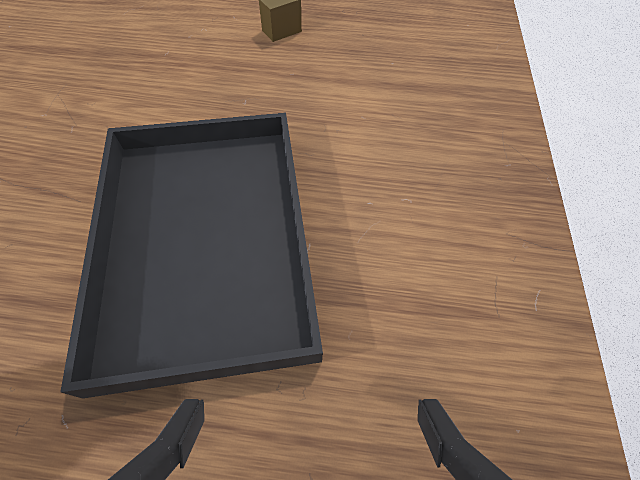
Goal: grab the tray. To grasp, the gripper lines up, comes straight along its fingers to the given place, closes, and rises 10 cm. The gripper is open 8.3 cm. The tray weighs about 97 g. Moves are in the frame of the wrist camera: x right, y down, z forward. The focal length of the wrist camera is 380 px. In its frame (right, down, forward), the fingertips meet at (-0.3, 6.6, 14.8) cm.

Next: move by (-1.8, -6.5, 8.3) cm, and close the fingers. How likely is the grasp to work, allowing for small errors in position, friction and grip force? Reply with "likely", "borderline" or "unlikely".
likely

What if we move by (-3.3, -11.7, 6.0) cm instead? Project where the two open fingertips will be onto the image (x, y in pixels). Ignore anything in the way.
(177, 144) and (330, 146)

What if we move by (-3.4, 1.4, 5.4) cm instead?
(169, 390) and (327, 390)

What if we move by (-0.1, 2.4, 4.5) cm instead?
(229, 418) and (393, 417)

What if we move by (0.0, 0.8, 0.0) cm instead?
(205, 430) and (419, 430)

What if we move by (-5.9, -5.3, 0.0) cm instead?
(51, 273) and (266, 274)

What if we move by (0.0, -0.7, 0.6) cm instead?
(208, 384) and (413, 384)
